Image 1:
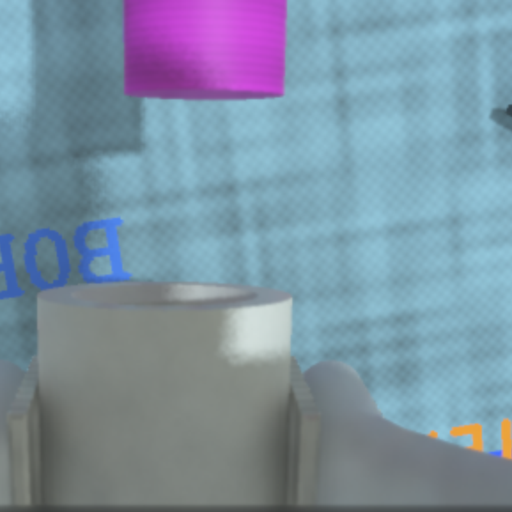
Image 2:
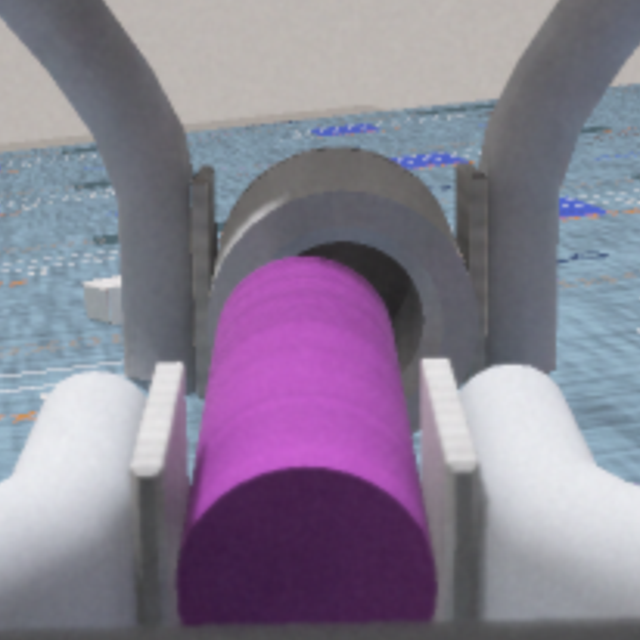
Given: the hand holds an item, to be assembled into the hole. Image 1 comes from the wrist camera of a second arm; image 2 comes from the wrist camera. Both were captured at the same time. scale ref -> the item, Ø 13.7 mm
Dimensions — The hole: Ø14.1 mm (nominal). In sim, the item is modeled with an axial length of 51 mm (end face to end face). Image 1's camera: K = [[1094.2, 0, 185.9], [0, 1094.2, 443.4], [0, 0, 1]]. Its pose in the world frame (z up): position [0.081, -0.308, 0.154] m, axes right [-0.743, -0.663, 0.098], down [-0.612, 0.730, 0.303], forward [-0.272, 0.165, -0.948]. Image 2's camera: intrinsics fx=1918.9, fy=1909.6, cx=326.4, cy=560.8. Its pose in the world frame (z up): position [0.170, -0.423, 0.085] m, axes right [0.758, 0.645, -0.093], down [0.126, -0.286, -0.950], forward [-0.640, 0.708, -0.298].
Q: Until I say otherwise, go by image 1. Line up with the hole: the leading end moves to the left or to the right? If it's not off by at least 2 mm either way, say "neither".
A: Left
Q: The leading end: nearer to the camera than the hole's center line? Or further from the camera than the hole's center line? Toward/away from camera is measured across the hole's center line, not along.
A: Nearer
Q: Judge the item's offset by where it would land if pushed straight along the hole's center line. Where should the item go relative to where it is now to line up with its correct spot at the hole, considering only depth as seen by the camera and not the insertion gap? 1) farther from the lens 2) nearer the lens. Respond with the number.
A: 1
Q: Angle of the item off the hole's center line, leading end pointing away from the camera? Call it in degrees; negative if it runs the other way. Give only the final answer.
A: 0
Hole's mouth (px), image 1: [164, 294]
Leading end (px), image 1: [203, 95]
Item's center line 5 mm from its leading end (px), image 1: [204, 32]
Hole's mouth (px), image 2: [342, 326]
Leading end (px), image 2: [304, 343]
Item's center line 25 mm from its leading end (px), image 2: [305, 440]
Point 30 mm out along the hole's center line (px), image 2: [352, 426]
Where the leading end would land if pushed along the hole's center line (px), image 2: [303, 293]
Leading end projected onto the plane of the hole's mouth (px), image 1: [201, 298]
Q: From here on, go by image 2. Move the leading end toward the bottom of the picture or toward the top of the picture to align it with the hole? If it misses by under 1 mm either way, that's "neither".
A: Down
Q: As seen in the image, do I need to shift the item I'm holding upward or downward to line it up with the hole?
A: downward
